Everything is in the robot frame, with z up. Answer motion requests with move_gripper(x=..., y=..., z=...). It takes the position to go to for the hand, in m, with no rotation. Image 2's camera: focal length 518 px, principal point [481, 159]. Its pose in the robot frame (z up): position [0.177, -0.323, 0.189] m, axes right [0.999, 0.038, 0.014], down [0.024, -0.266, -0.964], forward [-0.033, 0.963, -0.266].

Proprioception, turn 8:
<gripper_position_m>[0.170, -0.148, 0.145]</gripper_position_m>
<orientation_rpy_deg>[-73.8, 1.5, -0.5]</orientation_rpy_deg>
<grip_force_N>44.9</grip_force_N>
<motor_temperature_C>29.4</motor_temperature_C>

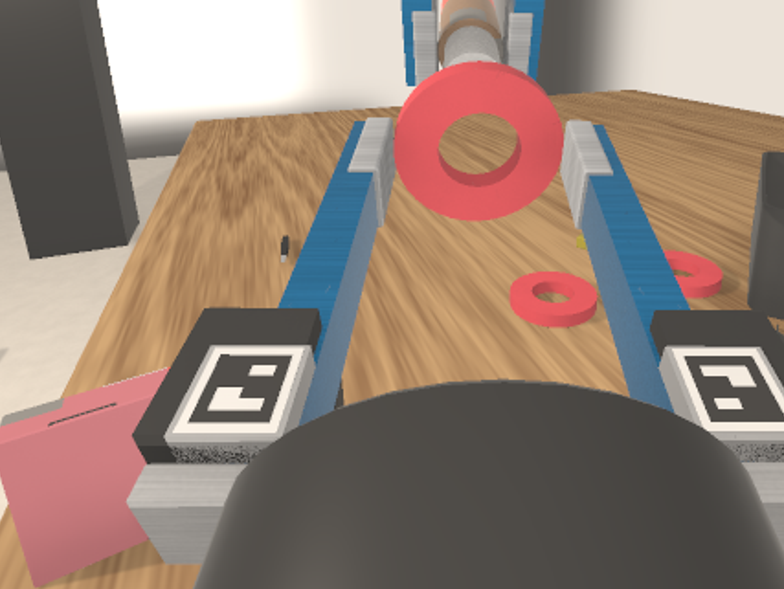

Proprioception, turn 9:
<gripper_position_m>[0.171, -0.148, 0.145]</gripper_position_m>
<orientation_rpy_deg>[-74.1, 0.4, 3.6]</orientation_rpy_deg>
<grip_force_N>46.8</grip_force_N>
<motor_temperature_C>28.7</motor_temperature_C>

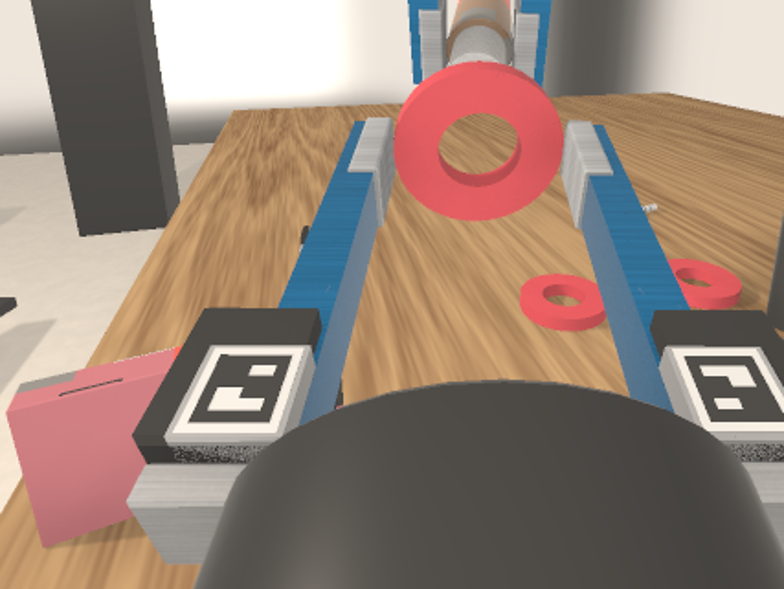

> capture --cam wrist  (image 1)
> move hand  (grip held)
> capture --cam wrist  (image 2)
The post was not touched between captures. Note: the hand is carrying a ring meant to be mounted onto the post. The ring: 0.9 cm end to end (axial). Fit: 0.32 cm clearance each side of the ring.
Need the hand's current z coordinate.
0.145
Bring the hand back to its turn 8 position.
move_gripper(x=0.170, y=-0.148, z=0.145)
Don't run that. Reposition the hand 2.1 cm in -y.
move_gripper(x=0.171, y=-0.169, z=0.145)
